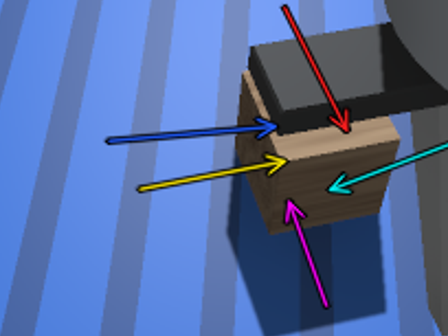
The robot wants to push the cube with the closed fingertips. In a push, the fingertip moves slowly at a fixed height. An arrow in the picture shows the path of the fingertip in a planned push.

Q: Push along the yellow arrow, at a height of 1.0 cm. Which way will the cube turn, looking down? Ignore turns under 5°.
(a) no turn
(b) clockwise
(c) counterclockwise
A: a
